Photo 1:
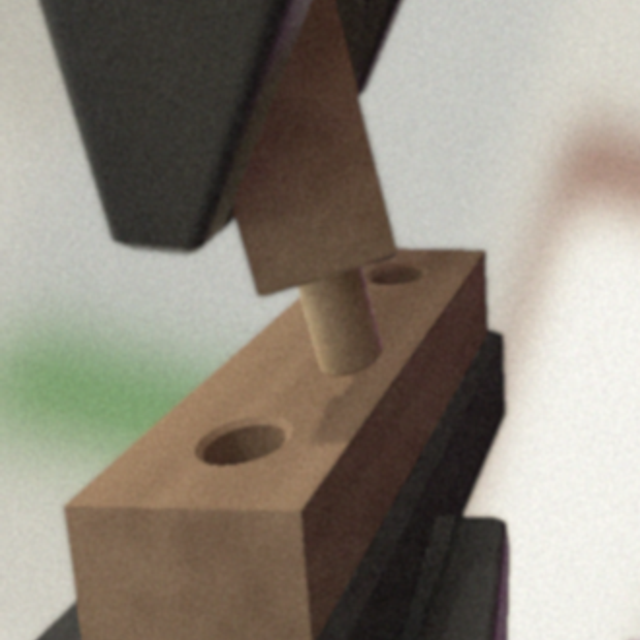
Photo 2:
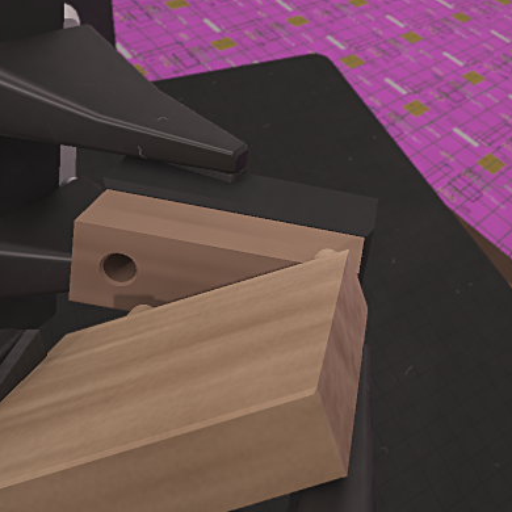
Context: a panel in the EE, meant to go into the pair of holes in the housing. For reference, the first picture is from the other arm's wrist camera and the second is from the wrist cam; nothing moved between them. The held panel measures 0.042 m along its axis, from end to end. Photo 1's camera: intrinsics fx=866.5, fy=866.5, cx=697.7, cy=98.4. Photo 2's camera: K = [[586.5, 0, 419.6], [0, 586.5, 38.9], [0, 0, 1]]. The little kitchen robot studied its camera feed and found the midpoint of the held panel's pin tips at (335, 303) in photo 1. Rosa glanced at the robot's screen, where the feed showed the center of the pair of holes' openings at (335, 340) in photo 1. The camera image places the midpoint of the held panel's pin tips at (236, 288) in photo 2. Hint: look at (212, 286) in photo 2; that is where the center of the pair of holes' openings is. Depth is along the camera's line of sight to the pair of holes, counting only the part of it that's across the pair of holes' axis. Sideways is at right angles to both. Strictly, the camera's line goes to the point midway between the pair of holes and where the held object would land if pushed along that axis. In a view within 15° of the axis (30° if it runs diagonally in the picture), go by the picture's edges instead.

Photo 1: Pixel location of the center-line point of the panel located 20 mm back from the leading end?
(282, 107)
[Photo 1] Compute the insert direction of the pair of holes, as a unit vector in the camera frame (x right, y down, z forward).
[-0.01, 0.98, 0.19]
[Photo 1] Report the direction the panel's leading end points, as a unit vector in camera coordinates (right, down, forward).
[0.17, 0.97, 0.20]
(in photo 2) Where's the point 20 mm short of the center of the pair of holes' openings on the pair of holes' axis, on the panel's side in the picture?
(163, 381)
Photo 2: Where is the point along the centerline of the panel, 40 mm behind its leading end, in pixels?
(122, 486)
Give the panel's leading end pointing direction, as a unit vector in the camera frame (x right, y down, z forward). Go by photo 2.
[-0.02, -0.08, 1.00]
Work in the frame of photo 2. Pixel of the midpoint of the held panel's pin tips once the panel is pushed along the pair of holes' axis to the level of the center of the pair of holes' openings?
(239, 282)
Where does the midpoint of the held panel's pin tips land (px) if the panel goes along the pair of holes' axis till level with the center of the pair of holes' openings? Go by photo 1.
(336, 319)
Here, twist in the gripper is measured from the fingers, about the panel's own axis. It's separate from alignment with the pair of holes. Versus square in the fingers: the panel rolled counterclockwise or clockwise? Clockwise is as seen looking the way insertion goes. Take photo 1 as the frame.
Counterclockwise
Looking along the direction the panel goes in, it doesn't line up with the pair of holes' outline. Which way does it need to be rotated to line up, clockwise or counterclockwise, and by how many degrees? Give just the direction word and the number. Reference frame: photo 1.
clockwise 29
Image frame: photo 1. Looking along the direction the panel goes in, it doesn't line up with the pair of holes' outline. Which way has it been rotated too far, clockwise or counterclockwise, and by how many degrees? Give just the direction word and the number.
counterclockwise 29
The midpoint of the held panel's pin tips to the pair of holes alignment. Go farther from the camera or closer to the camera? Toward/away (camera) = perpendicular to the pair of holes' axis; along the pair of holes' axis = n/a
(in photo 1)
Closer
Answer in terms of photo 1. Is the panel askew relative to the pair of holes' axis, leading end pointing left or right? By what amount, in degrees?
Right, 10°
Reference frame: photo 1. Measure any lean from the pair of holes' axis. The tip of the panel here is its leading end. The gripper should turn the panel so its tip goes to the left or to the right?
So the tip goes to the left.
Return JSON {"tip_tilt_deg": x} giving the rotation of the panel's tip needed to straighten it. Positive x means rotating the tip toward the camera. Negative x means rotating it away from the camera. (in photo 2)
{"tip_tilt_deg": 10}
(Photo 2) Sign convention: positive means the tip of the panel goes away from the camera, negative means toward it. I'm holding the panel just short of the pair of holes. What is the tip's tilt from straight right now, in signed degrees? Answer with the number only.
10
